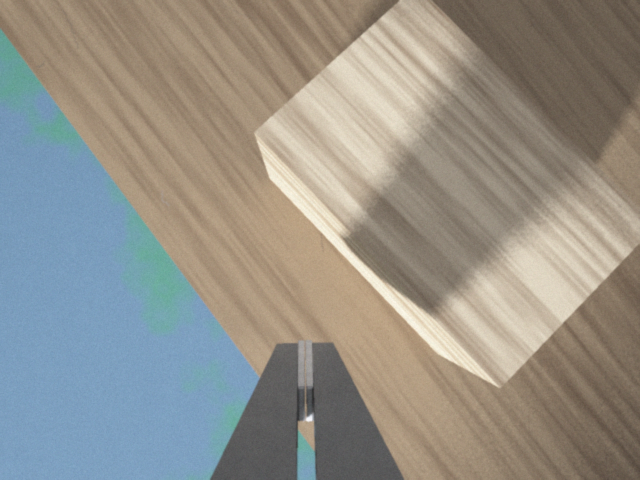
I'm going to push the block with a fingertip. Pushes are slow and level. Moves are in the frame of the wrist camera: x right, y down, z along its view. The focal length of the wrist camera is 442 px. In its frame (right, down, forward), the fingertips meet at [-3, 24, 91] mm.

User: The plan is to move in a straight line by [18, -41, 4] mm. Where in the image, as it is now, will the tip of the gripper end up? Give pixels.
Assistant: [389, 161]

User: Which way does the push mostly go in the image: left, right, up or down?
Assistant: up

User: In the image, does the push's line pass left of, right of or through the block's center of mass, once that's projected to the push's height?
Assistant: Left of it

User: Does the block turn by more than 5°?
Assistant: Yes

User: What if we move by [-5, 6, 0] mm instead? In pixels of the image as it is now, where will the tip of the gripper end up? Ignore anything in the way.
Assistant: [281, 382]

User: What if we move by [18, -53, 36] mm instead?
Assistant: [373, 137]
